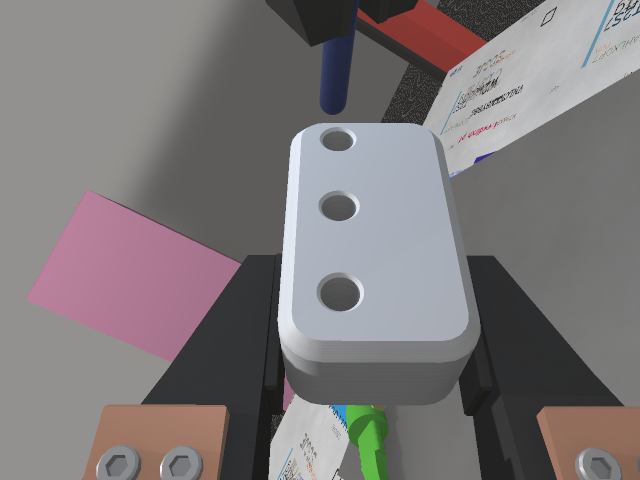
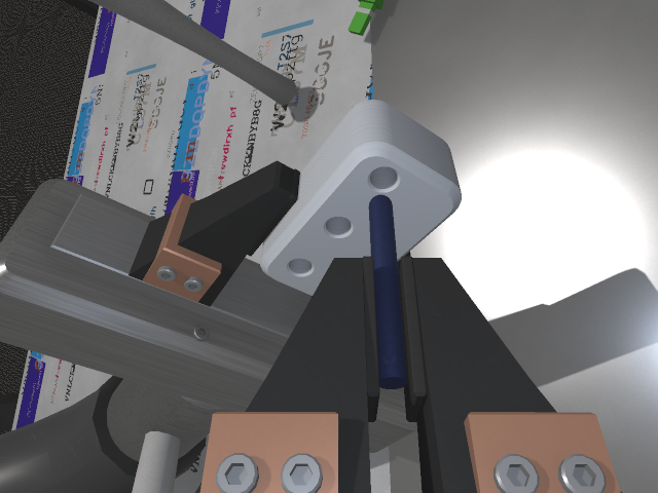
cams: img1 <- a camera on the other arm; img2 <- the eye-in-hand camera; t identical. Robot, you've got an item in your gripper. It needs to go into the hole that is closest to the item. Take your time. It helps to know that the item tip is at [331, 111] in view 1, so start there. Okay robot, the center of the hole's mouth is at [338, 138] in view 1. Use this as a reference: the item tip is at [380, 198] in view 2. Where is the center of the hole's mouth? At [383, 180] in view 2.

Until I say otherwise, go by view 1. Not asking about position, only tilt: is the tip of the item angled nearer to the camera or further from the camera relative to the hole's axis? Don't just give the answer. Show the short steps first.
If it were straight, the item would be seen about 53° from end-on
It's seen about 48° from end-on
Its back end leans 53 - 48 = 5° nearer to the camera, so its tip points further from the camera
So: Further
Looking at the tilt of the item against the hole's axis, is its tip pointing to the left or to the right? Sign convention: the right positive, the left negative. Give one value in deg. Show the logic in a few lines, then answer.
Tip at [331, 111]
10 mm back along its center line: [336, 67]
If it were straight, that would be at [332, 63]
The difference has a component of 3.9 px to the right
At about 5.75 px/mm, that's 3.9 / 5.75 = 0.7 mm
Its back end leans asin(0.7 / 10) = 4° that way, so its tip points to the left
So: -4
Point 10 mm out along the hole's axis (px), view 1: [338, 96]
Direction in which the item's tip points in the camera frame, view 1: [-0.06, 0.54, 0.84]
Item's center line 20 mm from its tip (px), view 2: [385, 273]
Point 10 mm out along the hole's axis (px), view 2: [386, 209]
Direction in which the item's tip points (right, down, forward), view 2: [0.01, -0.79, 0.62]
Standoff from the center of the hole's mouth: 6.9 mm
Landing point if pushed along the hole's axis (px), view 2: [378, 178]
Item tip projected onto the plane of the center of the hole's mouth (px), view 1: [331, 139]
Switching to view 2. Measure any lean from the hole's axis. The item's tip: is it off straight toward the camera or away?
Toward, by 6°.
